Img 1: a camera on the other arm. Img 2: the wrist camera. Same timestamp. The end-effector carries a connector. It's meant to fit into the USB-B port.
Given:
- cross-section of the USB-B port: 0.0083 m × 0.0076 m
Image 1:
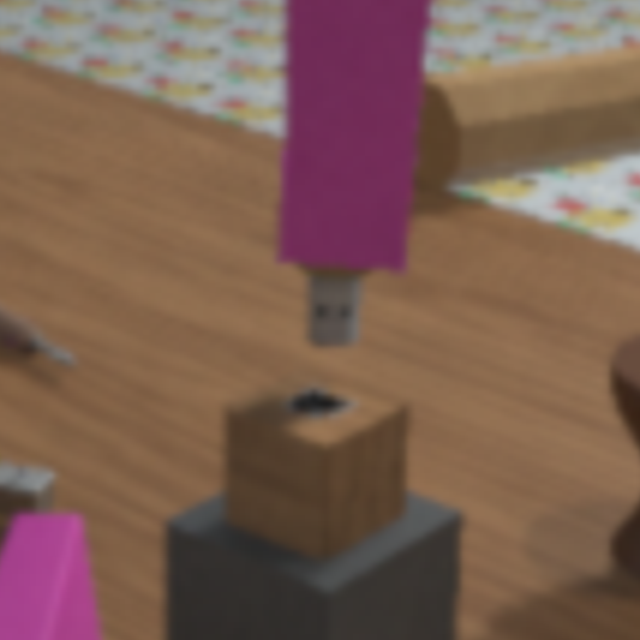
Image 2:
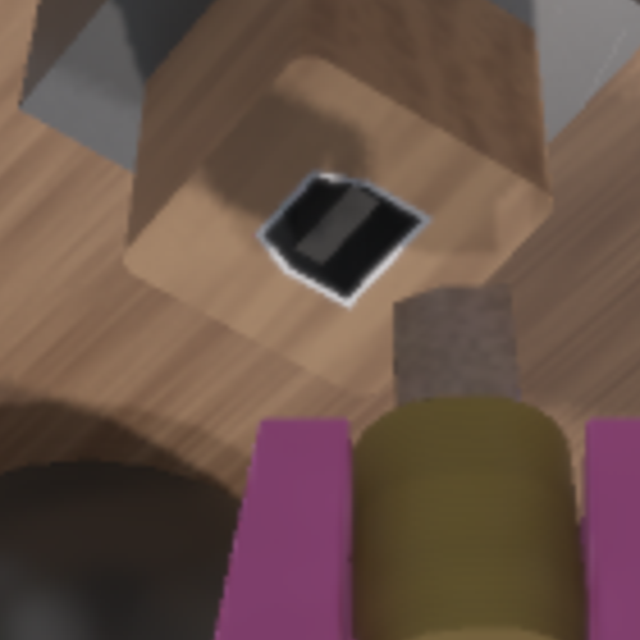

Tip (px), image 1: (332, 338)
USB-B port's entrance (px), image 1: (317, 404)
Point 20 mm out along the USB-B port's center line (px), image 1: (320, 281)
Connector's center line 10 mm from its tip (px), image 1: (335, 277)
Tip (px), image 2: (450, 332)
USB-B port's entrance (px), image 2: (337, 233)
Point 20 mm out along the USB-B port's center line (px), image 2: (333, 448)
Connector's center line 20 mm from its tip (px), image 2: (467, 569)
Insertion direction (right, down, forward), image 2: [-0.04, -0.53, 0.85]
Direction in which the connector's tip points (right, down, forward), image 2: [-0.06, -0.54, 0.84]
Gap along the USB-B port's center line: 8 mm
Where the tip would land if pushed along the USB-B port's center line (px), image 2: (447, 252)
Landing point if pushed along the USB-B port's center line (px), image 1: (331, 385)

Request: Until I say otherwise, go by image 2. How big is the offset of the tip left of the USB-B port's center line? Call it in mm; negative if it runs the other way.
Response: -7

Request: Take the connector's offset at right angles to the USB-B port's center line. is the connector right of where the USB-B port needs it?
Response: yes

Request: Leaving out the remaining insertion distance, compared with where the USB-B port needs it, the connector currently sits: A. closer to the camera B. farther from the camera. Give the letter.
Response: B

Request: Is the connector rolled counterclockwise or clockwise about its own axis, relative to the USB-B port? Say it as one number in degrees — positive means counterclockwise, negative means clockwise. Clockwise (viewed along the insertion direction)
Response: 37.4

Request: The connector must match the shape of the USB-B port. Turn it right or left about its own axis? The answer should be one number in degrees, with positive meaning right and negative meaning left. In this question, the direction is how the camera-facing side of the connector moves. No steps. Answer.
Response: 37.4

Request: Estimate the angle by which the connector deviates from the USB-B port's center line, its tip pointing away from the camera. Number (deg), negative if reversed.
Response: -0.8
